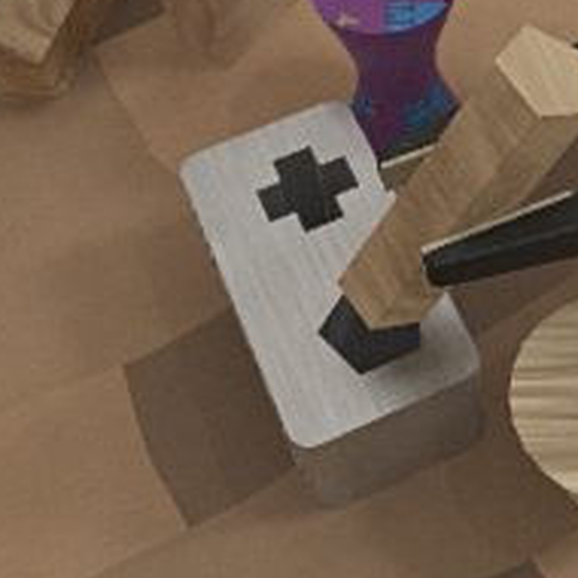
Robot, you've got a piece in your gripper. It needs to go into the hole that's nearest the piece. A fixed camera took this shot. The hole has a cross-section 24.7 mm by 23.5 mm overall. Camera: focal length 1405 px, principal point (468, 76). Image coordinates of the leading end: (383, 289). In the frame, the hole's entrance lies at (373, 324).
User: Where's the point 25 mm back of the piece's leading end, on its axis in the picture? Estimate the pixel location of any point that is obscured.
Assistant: (427, 232)
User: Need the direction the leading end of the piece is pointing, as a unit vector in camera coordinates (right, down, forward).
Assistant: [-0.41, 0.59, 0.70]
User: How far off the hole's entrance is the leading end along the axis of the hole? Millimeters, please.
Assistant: 13 mm
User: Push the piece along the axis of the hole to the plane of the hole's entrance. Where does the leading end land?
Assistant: (388, 318)
